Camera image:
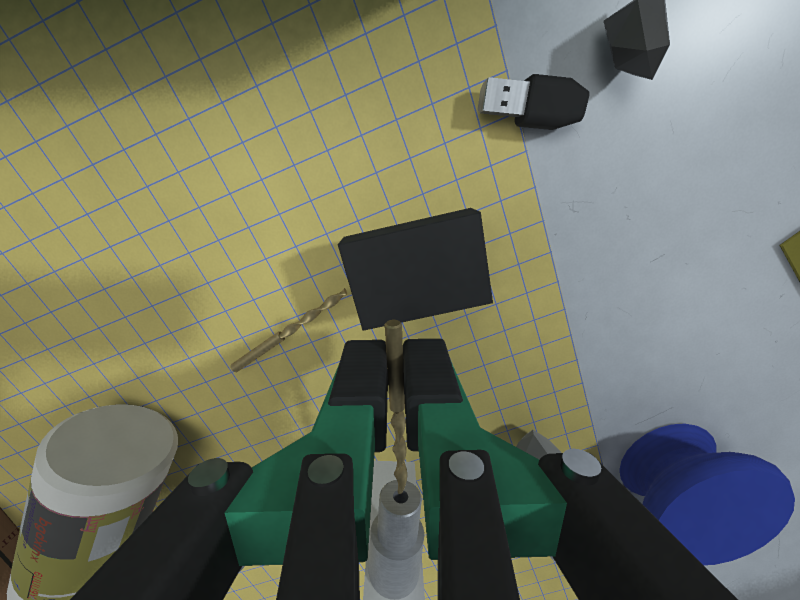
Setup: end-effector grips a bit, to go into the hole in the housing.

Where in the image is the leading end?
(401,488)

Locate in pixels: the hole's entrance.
(400,496)

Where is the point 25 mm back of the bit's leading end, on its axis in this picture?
(398,422)

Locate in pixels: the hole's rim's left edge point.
(393,495)

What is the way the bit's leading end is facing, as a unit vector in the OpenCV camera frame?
[0.03, 0.91, 0.42]

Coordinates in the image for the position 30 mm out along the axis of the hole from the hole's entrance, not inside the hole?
(408,410)

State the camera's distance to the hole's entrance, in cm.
11.2 cm

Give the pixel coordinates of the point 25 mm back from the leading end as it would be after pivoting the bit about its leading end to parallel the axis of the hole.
(407,416)

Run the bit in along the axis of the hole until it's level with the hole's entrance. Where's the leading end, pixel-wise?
(400,494)

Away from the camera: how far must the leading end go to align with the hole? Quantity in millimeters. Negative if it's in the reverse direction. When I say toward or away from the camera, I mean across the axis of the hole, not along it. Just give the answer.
-0.6

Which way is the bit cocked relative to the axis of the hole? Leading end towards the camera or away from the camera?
away

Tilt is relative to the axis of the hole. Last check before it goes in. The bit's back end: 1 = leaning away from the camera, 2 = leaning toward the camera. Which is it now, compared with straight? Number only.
2

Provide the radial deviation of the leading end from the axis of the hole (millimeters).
0.6

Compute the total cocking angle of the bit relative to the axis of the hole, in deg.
7
